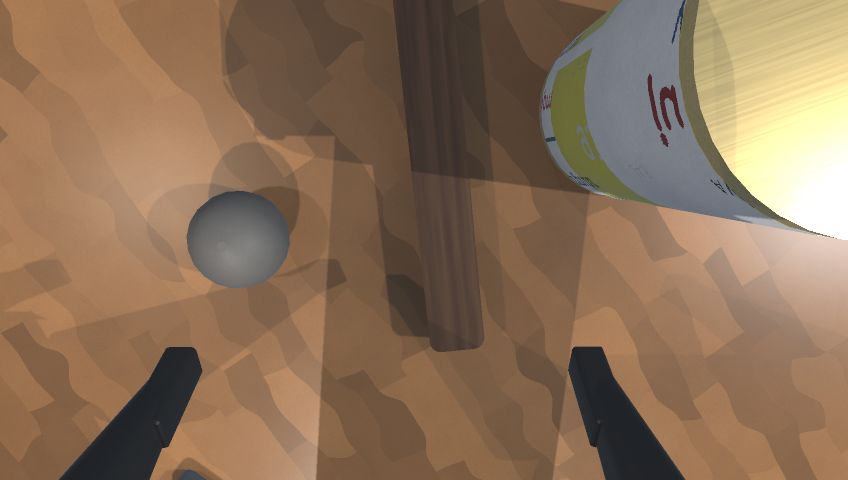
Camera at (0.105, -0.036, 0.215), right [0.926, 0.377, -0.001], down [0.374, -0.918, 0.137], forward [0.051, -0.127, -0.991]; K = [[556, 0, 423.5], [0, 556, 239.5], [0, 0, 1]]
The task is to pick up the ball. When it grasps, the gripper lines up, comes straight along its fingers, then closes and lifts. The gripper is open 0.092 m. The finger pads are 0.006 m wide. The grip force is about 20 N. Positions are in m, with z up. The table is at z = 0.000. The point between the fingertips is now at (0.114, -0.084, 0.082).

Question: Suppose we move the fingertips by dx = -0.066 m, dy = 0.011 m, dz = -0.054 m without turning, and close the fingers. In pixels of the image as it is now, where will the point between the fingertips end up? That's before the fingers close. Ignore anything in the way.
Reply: (225, 201)

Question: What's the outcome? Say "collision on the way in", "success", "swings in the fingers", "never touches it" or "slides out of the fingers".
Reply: slides out of the fingers
